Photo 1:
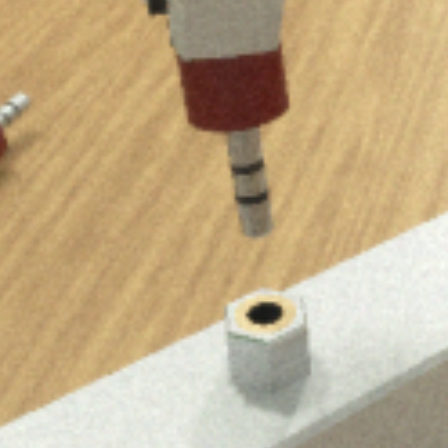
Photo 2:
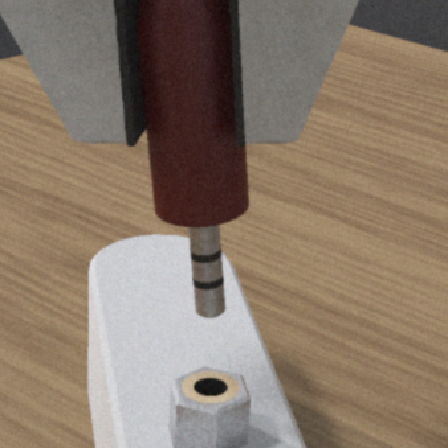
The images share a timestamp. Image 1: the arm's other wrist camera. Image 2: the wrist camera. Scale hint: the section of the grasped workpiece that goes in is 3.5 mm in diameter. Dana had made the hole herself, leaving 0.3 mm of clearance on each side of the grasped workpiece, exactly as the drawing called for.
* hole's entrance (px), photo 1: (265,313)
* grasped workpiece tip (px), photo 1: (258,232)
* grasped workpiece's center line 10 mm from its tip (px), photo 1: (244,146)
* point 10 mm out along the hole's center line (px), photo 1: (259,236)
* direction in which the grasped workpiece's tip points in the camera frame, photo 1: [0.09, 0.92, 0.38]
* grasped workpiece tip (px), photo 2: (210,313)
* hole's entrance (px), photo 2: (210,387)
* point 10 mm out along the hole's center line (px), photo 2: (214,315)
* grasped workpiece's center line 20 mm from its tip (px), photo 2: (198,156)
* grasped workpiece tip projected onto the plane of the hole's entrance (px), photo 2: (206,386)
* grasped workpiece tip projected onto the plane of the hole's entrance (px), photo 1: (264,311)
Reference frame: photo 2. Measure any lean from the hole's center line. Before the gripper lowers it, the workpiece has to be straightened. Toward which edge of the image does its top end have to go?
Right
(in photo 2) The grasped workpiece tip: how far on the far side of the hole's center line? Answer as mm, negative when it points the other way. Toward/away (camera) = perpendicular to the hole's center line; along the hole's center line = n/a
+0.1
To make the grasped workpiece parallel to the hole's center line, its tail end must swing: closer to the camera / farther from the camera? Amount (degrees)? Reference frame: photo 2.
2 degrees farther
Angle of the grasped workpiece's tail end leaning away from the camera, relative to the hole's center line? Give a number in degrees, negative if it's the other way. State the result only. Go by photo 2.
-2
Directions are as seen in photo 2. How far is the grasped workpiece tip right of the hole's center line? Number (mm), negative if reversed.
-0.5
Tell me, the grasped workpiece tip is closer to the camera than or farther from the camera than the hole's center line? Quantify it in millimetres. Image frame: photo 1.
0.5 mm farther
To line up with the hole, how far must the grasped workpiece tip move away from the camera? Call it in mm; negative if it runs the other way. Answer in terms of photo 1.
-0.5
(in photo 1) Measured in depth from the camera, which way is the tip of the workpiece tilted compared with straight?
Toward the camera
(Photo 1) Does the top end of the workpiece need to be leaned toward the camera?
Yes
